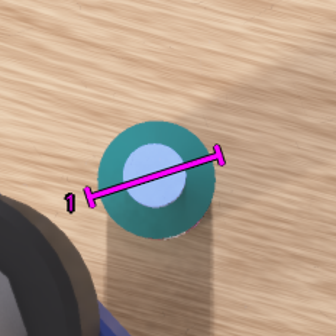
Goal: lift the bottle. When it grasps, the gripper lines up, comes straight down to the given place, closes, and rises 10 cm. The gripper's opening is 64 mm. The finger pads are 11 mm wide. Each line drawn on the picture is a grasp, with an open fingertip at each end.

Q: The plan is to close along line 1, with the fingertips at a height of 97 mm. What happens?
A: It's held firmly, and lifts cleanly.
